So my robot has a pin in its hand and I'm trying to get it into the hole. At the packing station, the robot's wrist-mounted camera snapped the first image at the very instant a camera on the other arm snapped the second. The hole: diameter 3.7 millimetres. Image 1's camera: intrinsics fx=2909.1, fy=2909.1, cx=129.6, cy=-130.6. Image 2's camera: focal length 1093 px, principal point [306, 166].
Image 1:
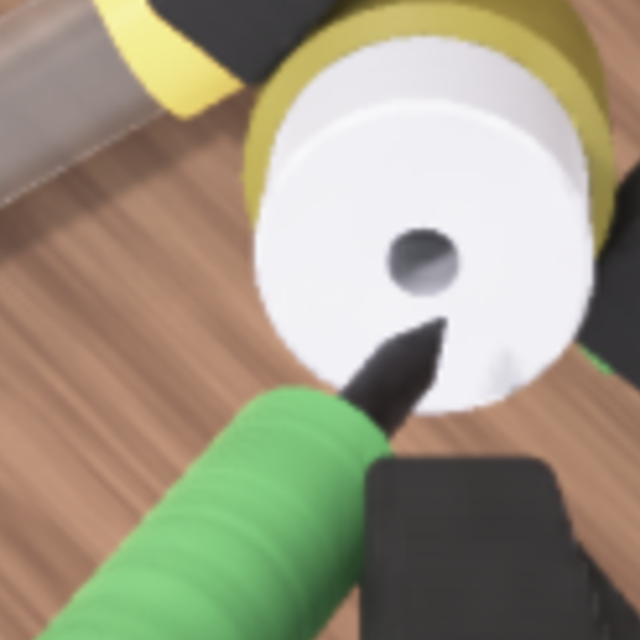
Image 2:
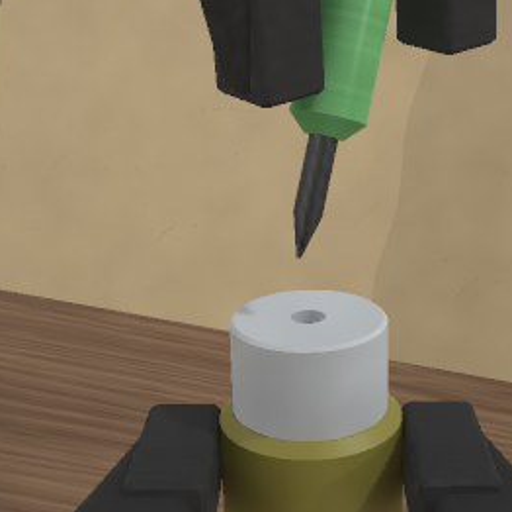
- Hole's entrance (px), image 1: [423, 262]
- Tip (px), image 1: [443, 320]
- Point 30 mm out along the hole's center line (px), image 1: [405, 563]
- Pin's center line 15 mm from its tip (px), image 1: [314, 476]
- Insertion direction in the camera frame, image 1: [0.12, -0.27, 0.96]
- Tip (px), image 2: [298, 258]
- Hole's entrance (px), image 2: [308, 316]
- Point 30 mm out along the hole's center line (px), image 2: [301, 32]
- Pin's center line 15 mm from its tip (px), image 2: [328, 116]
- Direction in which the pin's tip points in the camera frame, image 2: [-0.20, 0.98, -0.04]
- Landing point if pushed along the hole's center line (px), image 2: [300, 319]
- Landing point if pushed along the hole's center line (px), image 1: [445, 263]
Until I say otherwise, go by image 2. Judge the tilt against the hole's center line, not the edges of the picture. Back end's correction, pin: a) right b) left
b
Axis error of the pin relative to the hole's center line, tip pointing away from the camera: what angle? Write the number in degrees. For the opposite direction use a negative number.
-16
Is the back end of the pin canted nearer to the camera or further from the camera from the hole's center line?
Further
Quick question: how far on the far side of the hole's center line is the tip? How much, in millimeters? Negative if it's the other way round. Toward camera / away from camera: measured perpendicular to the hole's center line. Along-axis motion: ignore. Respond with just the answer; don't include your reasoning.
-0.7
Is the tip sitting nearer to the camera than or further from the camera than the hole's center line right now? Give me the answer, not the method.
Nearer
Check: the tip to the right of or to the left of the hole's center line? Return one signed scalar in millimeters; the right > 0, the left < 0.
-0.9
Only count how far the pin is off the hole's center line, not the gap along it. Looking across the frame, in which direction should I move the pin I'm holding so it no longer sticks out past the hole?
To the right.
